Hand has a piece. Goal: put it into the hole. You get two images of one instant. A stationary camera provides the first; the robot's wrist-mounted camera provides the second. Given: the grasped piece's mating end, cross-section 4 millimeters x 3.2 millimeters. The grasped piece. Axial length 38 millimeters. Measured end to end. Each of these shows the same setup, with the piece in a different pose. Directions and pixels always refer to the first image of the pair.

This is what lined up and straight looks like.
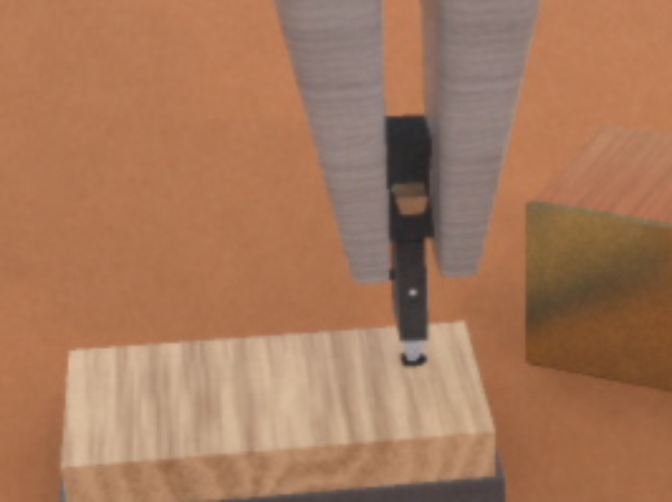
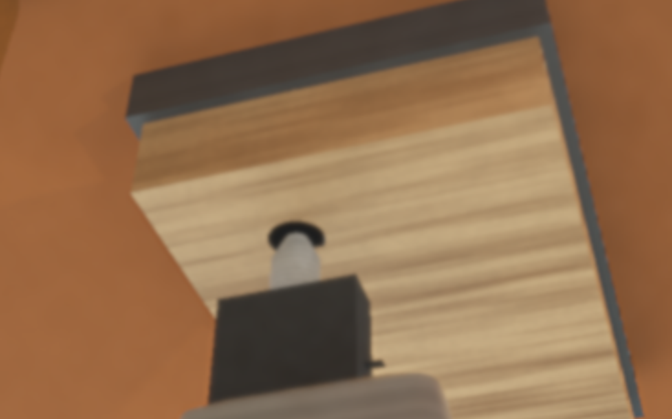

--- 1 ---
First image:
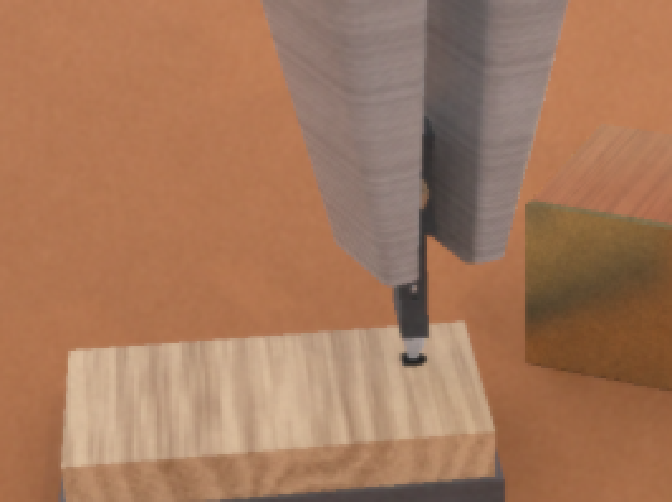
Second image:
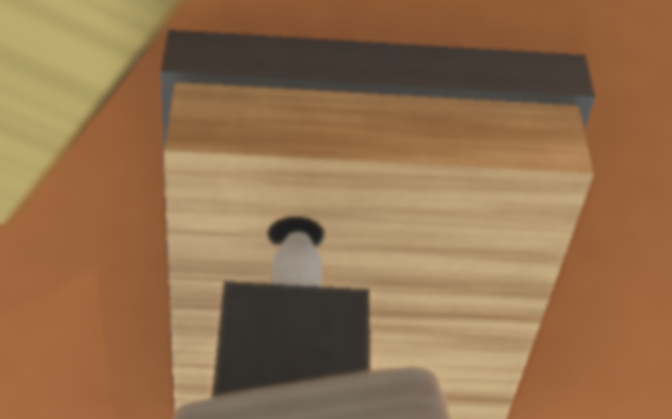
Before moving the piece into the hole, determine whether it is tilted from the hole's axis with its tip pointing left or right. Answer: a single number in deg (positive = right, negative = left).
0
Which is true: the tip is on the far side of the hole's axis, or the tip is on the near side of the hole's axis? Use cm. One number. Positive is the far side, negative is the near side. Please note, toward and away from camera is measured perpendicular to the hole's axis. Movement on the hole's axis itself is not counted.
-0.02
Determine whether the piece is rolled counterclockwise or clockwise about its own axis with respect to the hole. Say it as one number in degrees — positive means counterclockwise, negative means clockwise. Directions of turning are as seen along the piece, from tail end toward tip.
0
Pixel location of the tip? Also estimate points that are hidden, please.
(412, 355)
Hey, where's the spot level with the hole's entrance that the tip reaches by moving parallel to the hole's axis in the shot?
(412, 359)

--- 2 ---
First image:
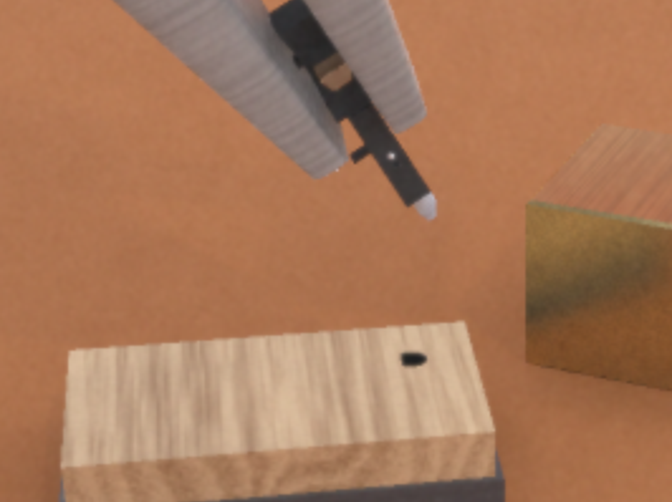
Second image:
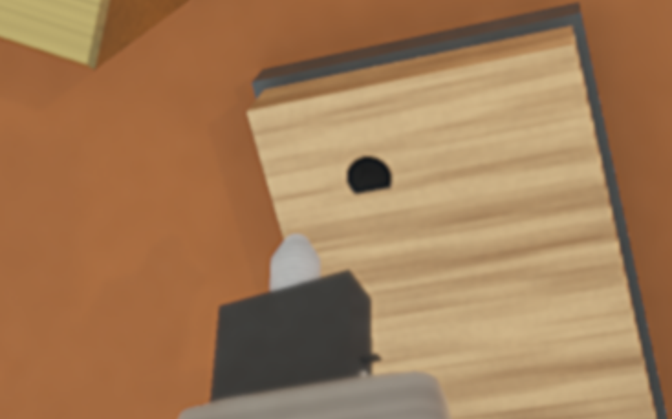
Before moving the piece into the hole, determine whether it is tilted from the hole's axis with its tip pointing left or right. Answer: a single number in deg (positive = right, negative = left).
28
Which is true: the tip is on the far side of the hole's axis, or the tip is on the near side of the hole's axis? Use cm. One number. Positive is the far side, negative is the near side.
0.23
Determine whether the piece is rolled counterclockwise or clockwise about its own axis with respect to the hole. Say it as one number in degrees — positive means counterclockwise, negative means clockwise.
8
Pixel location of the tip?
(430, 216)
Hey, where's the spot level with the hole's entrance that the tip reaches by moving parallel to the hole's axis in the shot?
(434, 351)

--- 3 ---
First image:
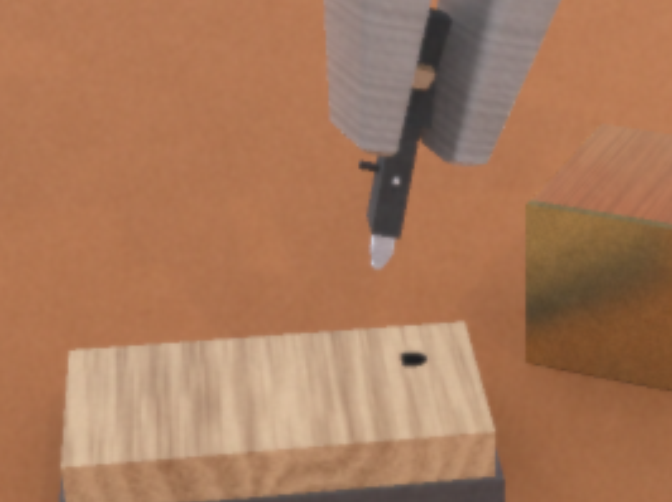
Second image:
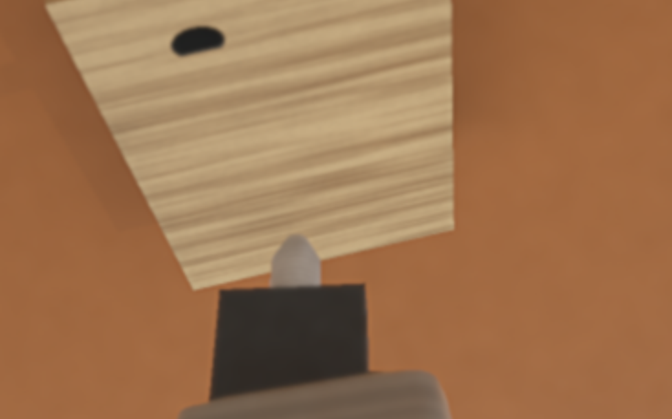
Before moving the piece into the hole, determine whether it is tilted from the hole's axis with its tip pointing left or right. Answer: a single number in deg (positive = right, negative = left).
-12
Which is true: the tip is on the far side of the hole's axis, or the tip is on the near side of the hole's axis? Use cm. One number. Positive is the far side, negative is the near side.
-0.52
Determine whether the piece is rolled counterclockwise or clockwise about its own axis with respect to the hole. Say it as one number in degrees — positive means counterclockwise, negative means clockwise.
-2
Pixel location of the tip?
(375, 266)
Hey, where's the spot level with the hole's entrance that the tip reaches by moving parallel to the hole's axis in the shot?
(380, 377)

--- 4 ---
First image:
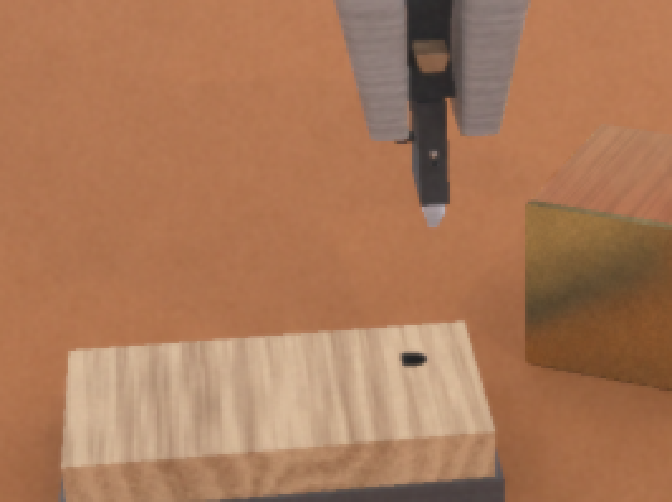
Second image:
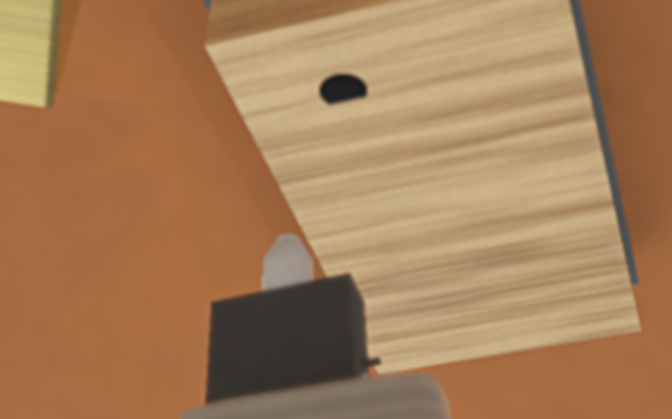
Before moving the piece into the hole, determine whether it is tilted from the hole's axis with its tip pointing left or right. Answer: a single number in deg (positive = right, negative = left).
1
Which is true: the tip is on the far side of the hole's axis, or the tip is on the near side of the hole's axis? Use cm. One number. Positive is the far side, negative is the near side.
0.40
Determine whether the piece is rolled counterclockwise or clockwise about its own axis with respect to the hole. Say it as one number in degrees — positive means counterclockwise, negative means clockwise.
0
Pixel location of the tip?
(432, 224)
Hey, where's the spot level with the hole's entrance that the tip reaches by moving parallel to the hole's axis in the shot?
(435, 345)
